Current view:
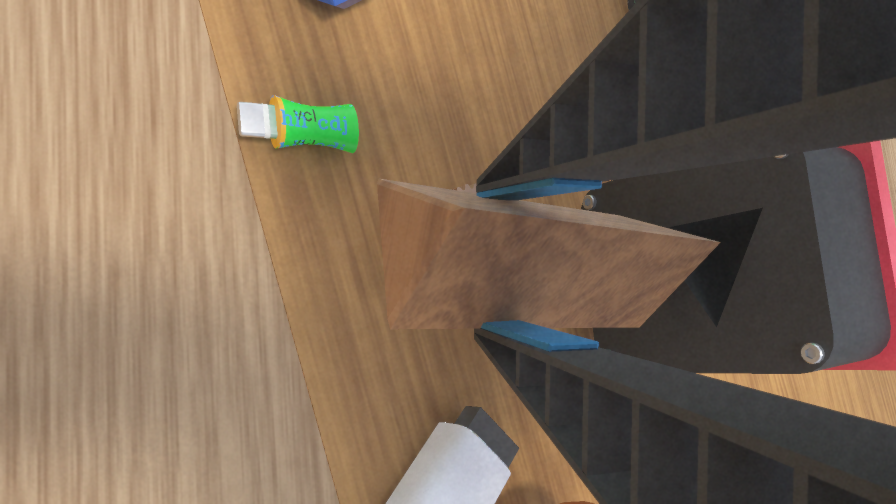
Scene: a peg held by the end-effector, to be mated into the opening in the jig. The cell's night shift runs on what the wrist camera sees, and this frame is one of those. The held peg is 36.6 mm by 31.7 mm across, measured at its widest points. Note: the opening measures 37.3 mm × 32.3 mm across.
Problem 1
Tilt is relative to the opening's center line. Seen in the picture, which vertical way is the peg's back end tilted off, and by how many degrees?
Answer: Up, 3.4°
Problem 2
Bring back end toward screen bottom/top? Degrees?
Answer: Toward screen bottom, 3.4°
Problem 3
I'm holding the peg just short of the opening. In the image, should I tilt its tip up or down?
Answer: Up
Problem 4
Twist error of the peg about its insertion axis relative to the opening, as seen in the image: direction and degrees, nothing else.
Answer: clockwise 23.2°
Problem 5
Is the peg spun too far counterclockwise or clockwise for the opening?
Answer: Clockwise
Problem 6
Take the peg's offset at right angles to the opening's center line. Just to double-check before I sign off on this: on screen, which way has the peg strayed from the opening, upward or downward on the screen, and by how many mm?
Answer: Downward, 1.9 mm
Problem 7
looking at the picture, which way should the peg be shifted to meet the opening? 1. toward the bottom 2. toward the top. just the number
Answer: 2
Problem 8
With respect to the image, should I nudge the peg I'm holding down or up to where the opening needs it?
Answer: up
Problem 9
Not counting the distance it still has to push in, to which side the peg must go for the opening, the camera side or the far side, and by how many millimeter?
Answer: To the camera side, 10.0 mm.
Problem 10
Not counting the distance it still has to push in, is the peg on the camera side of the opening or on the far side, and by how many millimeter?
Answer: On the far side, 10.0 mm.
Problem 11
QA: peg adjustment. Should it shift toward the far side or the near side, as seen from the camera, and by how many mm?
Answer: Near side, 10.0 mm
